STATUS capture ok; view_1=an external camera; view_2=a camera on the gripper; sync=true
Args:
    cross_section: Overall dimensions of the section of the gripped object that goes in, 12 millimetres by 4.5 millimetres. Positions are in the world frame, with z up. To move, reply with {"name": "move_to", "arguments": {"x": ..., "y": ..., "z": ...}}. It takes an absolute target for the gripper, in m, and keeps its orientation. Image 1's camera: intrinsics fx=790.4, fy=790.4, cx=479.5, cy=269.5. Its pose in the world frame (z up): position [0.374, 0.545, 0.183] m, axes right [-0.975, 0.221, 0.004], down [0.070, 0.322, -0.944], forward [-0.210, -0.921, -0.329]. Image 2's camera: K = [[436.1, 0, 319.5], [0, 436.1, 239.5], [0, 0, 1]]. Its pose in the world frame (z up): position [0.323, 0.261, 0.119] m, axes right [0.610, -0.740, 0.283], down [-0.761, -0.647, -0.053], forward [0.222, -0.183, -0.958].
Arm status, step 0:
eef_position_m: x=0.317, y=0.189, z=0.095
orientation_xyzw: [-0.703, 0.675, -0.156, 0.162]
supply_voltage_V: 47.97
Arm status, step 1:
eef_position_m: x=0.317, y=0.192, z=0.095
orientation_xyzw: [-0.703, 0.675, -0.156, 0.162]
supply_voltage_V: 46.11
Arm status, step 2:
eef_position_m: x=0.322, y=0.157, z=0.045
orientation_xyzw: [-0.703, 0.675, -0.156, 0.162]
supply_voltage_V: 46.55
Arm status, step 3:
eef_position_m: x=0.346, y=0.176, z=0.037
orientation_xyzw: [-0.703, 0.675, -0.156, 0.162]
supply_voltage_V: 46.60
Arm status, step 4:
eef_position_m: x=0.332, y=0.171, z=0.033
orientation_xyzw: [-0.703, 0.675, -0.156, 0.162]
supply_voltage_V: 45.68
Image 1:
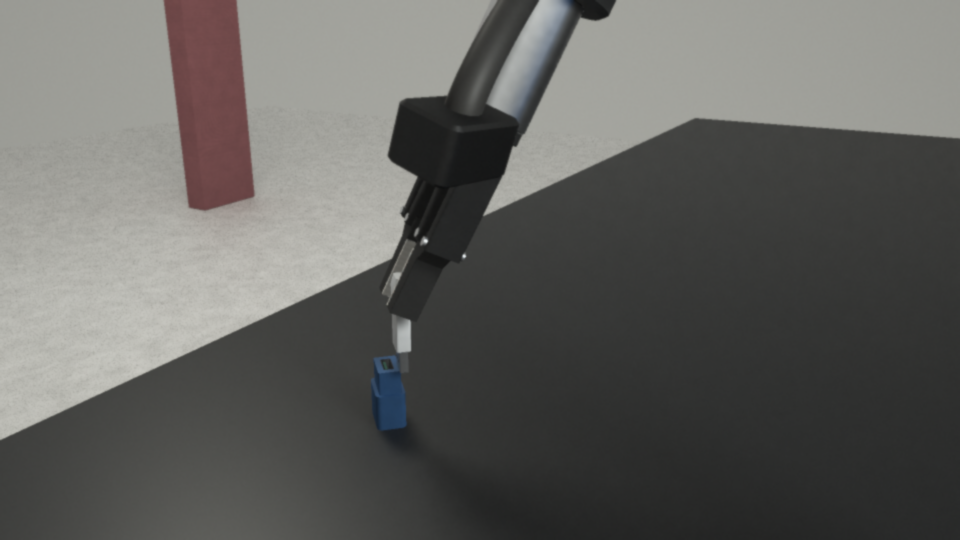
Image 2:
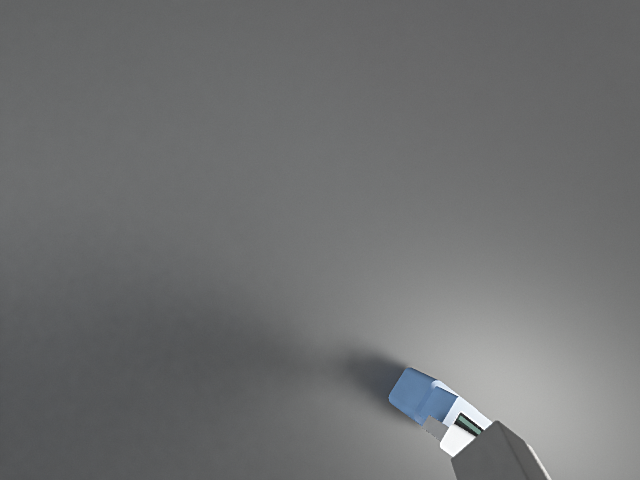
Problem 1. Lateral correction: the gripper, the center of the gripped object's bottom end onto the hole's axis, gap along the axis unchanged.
{"name": "move_to", "arguments": {"x": 0.339, "y": 0.160, "z": 0.033}}
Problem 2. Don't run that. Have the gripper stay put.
{"name": "move_to", "arguments": {"x": 0.332, "y": 0.171, "z": 0.033}}
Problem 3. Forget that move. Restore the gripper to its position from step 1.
{"name": "move_to", "arguments": {"x": 0.317, "y": 0.192, "z": 0.095}}
